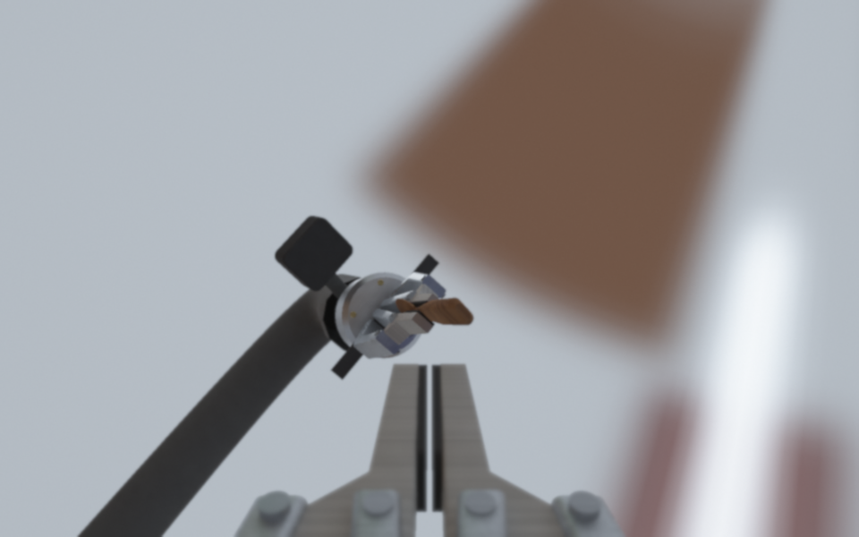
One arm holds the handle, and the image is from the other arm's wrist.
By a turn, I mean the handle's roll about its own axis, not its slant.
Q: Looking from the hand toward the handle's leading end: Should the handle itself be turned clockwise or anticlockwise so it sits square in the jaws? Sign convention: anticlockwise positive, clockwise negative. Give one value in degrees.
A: -5

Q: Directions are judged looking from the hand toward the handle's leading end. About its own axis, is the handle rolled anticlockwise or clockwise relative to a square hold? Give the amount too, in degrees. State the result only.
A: 5° anticlockwise

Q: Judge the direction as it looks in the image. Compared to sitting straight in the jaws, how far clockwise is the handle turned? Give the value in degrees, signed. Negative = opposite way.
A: 5
